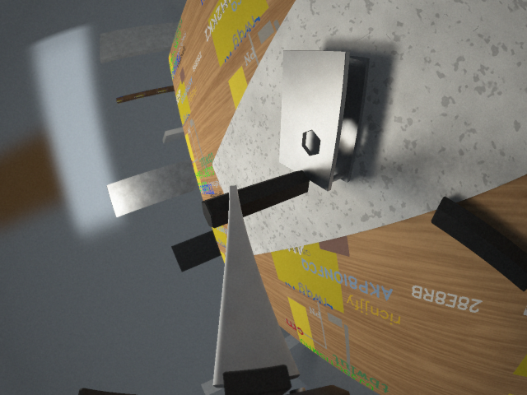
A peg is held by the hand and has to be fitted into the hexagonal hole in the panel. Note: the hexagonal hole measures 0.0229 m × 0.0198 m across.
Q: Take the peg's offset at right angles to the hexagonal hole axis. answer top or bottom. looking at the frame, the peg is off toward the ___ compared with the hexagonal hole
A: bottom

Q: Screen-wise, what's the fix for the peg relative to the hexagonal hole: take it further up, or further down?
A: Take it further up on the screen.

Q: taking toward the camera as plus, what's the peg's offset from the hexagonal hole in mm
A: -22.7 mm
